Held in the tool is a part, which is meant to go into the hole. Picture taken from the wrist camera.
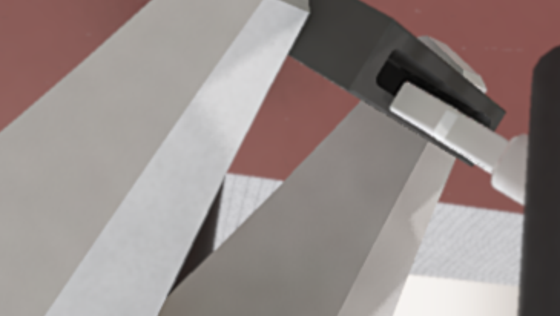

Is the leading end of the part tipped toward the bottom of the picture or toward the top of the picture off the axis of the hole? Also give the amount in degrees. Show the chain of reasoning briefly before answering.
Leading end at (443, 126)
10 mm back along its center line: (498, 158)
If it were straight, that would be at (498, 158)
The difference has a component of 0.1 px toward the bottom of the picture
At about 7.51 px/mm, that's 0.1 / 7.51 = 0.0 mm
Its rear end leans asin(0.0 / 10) = 0° that way
So: 0 degrees

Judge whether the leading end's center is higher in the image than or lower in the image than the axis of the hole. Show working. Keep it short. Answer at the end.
Leading end at (443, 126), hole at (439, 103)
Gap along the axis ≈ 1.8 mm
Pushed straight in, it lands at (433, 120)
Its miss has a component of 17.3 px toward the bottom of the picture
Scale that way ≈ 7.26 px/mm
Offset = 17.3 / 7.26 = 2.4 mm
So: Lower

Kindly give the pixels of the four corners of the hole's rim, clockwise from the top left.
(395, 44), (493, 120), (474, 150), (372, 82)

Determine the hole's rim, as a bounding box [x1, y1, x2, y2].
[372, 44, 493, 150]

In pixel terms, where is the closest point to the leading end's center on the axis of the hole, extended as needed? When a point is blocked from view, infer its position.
(449, 109)

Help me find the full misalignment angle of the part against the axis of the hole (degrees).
0
